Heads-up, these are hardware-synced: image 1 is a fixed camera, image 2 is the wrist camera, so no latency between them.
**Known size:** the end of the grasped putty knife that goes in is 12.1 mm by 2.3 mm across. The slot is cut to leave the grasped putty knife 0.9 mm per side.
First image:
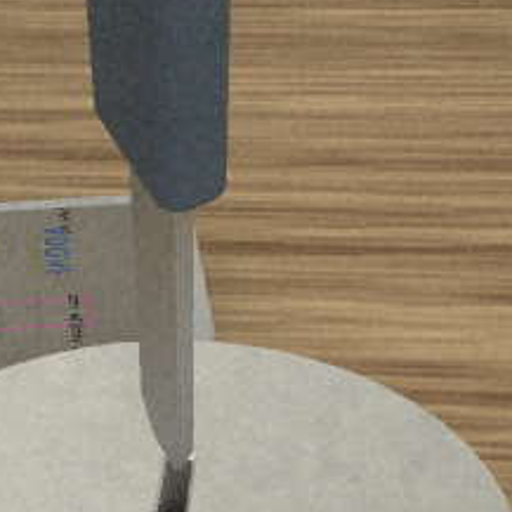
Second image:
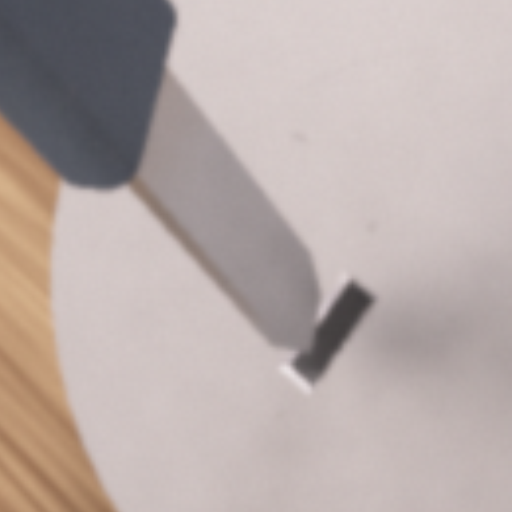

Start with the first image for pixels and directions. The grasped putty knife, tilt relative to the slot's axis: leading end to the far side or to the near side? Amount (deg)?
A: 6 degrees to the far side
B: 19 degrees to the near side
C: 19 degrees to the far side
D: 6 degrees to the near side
C

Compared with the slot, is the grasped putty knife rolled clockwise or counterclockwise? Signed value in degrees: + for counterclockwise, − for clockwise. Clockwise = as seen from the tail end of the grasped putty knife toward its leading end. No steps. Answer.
32

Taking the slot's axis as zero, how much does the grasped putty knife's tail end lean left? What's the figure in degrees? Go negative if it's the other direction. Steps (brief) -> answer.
Leading end at (168, 451)
50 mm back along its center line: (161, 219)
If it were straight, that would be at (171, 131)
The difference has a component of 8.3 px left
At about 8.22 px/mm, that's 8.3 / 8.22 = 1.0 mm
Its tail end leans asin(1.0 / 50) = 1° that way, so its leading end points right
So: 1
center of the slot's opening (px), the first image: (175, 484)
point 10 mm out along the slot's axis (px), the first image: (175, 429)
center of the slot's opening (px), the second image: (328, 332)
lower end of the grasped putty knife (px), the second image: (311, 323)
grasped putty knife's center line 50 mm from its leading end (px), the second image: (164, 146)
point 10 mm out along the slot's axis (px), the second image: (287, 325)
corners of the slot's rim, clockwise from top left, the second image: (347, 278), (371, 298), (309, 387), (285, 366)
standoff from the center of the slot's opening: 7.0 mm
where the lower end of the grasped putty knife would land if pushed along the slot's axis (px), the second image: (340, 328)
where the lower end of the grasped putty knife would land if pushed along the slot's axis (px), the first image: (167, 489)

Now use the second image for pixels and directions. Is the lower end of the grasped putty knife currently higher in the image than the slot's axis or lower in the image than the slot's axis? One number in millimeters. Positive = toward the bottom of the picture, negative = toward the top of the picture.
-0.7
